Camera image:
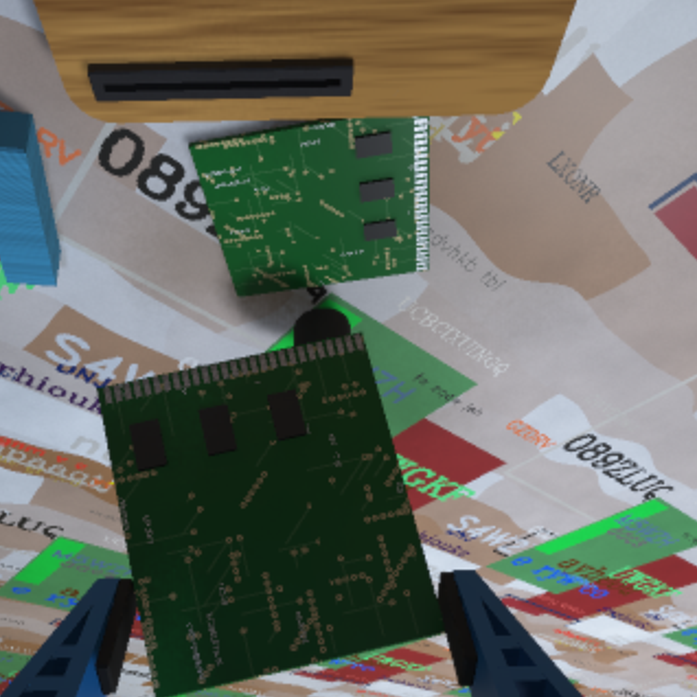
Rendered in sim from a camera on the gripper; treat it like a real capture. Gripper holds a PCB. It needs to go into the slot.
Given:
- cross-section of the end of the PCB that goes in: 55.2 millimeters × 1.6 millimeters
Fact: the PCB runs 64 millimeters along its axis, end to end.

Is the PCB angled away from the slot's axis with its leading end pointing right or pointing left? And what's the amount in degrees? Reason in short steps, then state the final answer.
Leading end at (230, 361)
50 mm back along its center line: (285, 593)
If it were straight, that would be at (230, 600)
The difference has a component of 54.2 px right
At about 5.28 px/mm, that's 54.2 / 5.28 = 10.3 mm
Its tail end leans asin(10.3 / 50) = 12° that way, so its leading end points left
Final answer: 12° left
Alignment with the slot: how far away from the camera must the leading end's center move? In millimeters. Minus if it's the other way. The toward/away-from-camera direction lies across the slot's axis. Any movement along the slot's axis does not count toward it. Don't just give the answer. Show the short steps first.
Leading end at (230, 361), slot at (222, 85)
Gap along the axis ≈ 75.1 mm
Pushed straight in, it lands at (230, 62)
Its miss has a component of 24.0 px towards the camera
Scale that way ≈ 3.95 px/mm
Offset = 24.0 / 3.95 = 6.1 mm
Final answer: 6.1
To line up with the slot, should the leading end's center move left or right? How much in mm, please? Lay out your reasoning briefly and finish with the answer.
Leading end at (230, 361), slot at (222, 85)
Gap along the axis ≈ 75.1 mm
Pushed straight in, it lands at (230, 62)
Its miss has a component of 8.1 px right
Scale that way ≈ 4.36 px/mm
Offset = 8.1 / 4.36 = 1.9 mm
Final answer: 1.9 mm left
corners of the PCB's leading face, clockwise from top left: (100, 387), (358, 332), (357, 336), (102, 390)
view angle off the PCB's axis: 59°
